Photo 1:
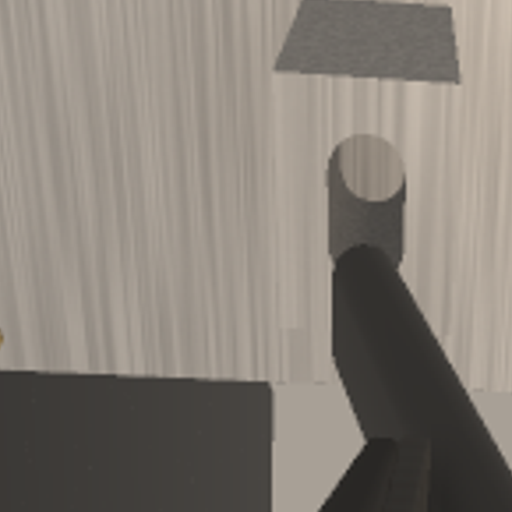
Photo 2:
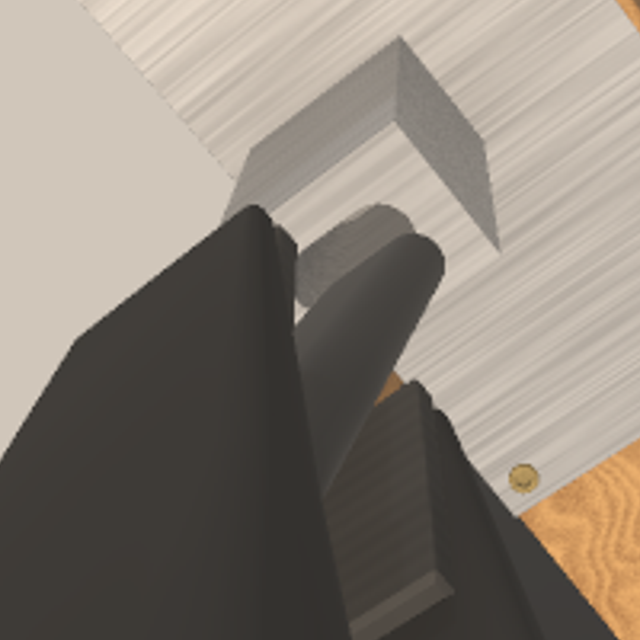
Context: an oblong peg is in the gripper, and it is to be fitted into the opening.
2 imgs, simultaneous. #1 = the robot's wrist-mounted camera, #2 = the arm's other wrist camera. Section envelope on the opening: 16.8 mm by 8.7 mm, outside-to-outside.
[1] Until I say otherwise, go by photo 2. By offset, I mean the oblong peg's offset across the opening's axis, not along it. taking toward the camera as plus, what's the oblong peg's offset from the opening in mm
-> +3.9 mm
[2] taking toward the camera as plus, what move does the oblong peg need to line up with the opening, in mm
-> -3.9 mm
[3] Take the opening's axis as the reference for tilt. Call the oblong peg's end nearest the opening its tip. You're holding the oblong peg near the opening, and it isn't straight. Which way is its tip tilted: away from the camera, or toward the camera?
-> away
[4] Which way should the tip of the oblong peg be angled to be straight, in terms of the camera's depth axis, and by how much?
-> Toward the camera, 8°
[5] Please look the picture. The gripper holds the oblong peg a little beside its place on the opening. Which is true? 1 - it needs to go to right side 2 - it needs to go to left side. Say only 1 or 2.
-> 2
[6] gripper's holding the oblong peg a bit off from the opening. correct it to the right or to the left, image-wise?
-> to the left
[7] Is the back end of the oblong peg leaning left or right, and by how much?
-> Left, 8°
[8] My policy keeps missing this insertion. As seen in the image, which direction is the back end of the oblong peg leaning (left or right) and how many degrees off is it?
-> Left, 8 degrees
